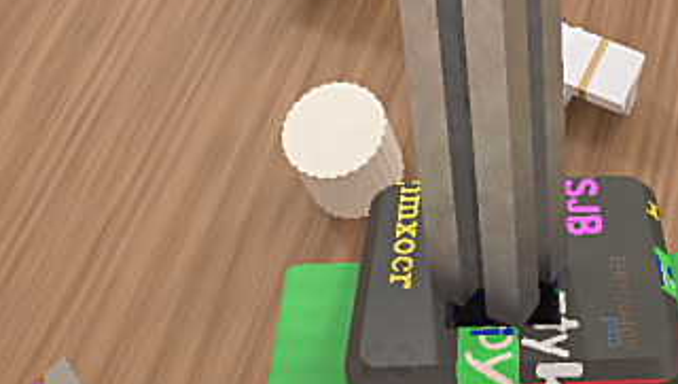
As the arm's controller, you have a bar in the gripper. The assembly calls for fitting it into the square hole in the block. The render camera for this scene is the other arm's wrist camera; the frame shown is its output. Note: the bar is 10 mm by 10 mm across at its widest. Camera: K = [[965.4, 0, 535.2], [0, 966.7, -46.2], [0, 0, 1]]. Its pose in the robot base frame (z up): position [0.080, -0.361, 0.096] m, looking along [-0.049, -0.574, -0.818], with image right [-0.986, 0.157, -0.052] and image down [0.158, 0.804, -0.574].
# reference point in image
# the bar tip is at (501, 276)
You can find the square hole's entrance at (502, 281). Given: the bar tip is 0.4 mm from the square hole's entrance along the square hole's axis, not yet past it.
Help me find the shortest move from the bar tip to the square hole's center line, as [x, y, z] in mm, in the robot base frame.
[-0.1, 0.3, 0.1]
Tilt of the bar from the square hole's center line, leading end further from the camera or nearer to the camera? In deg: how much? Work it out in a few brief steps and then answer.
Leading end at (501, 276)
20 mm back along its center line: (490, 112)
If it were straight, that would be at (496, 116)
The difference has a component of 4.3 px further from the camera
At about 6.87 px/mm, that's 4.3 / 6.87 = 0.6 mm
Its tail end leans asin(0.6 / 20) = 2° that way, so its leading end points nearer to the camera
=> Nearer, 2 deg
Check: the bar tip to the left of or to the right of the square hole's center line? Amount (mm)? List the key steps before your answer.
Leading end at (501, 276), square hole at (502, 281)
Gap along the axis ≈ 0.4 mm
Pushed straight in, it lands at (501, 279)
Its miss has a component of 0.8 px to the left
Scale that way ≈ 9.99 px/mm
Offset = 0.8 / 9.99 = 0.1 mm
=> Left, 0.1 mm
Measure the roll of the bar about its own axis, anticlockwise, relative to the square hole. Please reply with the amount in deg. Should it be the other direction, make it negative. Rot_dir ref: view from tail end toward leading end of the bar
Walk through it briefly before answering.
Across its leading end, its midline runs from (458, 260) to (545, 293)
Matched to the square hole, that would run from (451, 279) to (551, 273)
So it's rolled about 30° clockwise
=> -30
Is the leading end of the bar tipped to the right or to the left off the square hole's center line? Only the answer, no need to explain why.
Right
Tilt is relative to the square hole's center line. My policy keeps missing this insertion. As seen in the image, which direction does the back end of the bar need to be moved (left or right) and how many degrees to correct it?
Right, 2 degrees
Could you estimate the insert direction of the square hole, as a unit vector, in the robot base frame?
[0.11, 0.43, -0.89]
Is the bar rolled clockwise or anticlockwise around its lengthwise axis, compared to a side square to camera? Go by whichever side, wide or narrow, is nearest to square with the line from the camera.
Clockwise
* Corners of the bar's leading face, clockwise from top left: (483, 229), (568, 259), (520, 329), (431, 293)
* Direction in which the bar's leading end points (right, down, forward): [0.03, 0.89, 0.45]
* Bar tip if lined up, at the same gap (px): (502, 278)
